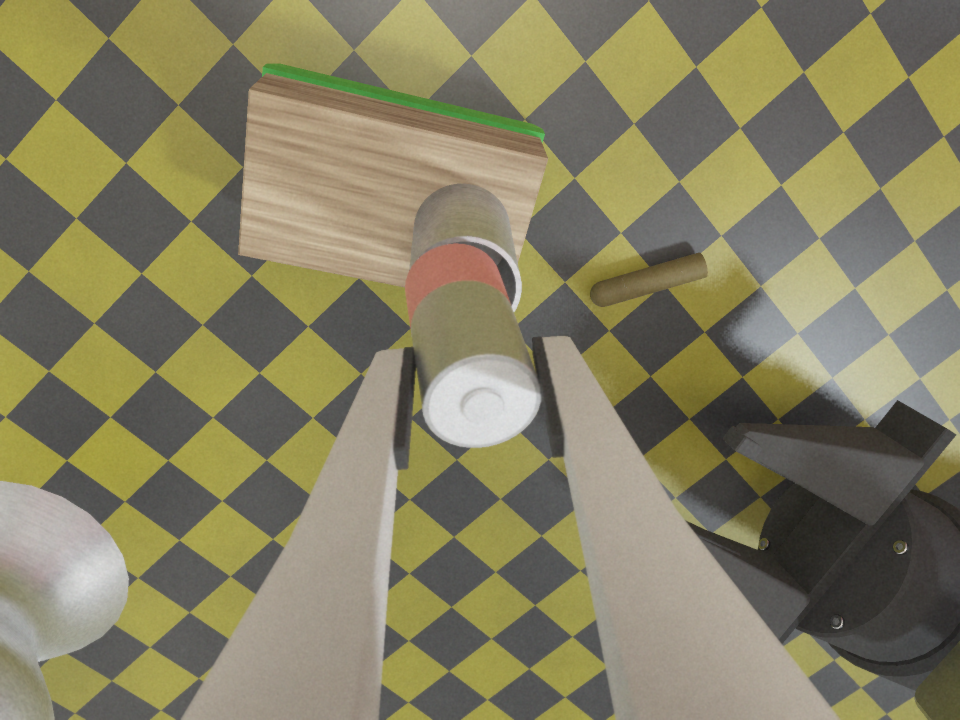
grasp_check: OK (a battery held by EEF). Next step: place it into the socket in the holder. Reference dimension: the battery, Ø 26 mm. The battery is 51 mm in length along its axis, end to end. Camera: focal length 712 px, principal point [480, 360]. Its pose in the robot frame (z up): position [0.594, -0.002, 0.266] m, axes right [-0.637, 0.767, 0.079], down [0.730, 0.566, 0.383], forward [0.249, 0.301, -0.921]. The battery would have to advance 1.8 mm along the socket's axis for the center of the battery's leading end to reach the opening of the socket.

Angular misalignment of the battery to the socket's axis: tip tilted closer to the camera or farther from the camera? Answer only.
closer

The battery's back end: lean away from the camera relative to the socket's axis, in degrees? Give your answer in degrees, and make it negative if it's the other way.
4.2

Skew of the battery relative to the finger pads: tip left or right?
left

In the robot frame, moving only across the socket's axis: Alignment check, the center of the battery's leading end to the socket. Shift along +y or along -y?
+y

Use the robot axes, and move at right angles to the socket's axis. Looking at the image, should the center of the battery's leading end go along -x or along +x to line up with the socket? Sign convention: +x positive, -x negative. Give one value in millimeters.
-0.5

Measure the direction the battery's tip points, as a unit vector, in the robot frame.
[-0.13, -0.22, -0.97]

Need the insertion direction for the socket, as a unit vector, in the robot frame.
[-0.16, -0.08, -0.98]

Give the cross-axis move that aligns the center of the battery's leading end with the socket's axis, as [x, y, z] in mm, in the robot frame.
[-0.5, 3.7, -0.2]

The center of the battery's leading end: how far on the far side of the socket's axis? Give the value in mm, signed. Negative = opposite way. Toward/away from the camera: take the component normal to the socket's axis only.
-2.0

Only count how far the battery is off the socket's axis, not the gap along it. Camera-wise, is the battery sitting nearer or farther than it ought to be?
nearer
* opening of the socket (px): [464, 289]
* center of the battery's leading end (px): [453, 286]
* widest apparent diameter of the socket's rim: 103 px
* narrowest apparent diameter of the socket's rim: 92 px
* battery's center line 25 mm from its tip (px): [466, 338]
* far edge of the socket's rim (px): [465, 334]
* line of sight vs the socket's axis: 26.9°
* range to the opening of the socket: 19.6 cm
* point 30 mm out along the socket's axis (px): [467, 346]
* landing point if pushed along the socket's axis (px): [452, 283]
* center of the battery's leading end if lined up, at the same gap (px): [464, 292]
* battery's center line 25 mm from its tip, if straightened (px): [453, 333]
